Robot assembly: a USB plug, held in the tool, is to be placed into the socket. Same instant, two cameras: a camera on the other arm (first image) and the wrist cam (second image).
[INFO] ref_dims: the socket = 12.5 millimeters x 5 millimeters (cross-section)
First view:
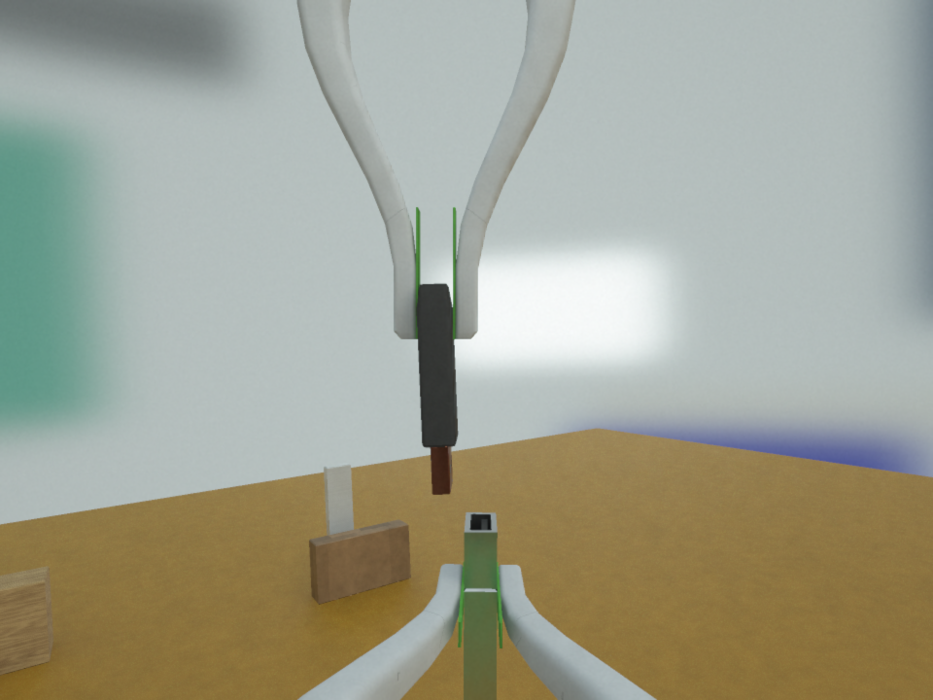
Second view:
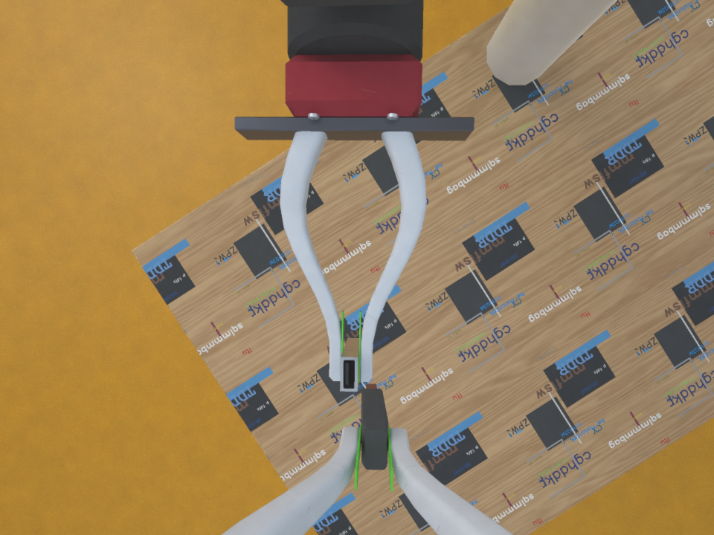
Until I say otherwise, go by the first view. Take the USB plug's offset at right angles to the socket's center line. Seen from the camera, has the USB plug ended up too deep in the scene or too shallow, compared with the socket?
Too deep
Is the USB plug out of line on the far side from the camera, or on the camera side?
On the far side from the camera, 8 mm.
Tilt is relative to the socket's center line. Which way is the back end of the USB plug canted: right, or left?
It's canted left.
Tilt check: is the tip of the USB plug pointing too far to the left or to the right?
right
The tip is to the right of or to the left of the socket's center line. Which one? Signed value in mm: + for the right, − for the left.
-9
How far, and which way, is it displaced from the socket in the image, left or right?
9 mm left
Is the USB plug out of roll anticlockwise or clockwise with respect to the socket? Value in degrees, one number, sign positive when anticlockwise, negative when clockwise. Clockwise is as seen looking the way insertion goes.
0.0
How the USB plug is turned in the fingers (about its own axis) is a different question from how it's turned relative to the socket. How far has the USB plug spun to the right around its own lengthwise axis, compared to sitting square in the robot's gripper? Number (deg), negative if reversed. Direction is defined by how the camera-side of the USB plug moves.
0.0
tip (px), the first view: [442, 488]
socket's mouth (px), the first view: [480, 521]
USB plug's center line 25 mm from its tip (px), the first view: [438, 390]
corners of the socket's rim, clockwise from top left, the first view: [471, 514], [490, 514], [491, 530], [470, 530]
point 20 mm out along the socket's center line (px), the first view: [481, 439]
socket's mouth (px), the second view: [348, 374]
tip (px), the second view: [370, 397]
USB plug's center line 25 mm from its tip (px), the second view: [372, 418]
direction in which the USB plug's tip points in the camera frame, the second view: [0.00, -0.01, 1.00]
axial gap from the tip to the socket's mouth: 6 mm
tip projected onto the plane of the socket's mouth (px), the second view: [371, 393]
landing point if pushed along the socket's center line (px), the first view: [442, 511]
